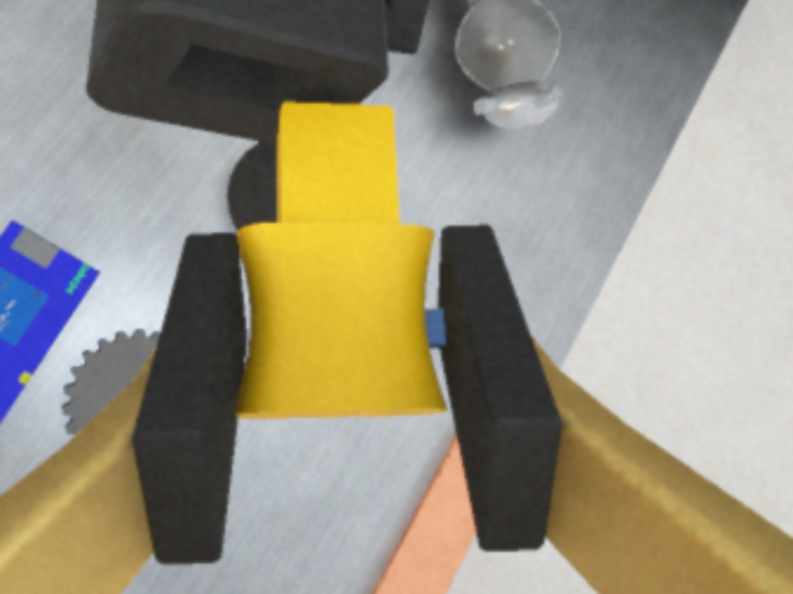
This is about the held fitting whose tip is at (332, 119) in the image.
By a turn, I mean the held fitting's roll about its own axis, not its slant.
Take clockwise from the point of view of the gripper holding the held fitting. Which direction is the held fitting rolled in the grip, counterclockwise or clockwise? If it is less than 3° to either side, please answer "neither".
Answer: Clockwise
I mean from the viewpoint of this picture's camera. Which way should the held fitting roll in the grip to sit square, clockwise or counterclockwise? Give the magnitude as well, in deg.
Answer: Counterclockwise, 7°
